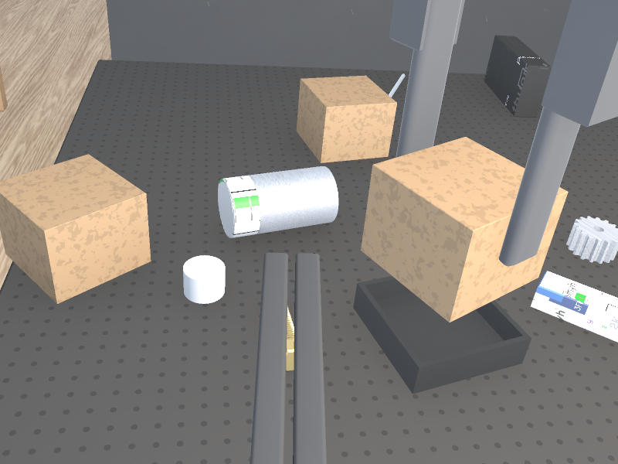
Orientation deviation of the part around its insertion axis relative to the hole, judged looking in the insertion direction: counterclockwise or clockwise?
counterclockwise
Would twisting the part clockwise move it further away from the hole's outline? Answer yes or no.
No
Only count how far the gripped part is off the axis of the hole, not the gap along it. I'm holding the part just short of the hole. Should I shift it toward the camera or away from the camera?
I should shift it away from the camera.
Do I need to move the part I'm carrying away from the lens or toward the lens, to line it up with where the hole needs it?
I need to move it away from the lens.
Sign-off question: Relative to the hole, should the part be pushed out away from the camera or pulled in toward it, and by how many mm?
Out away from the camera, 13 mm
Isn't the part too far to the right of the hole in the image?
No
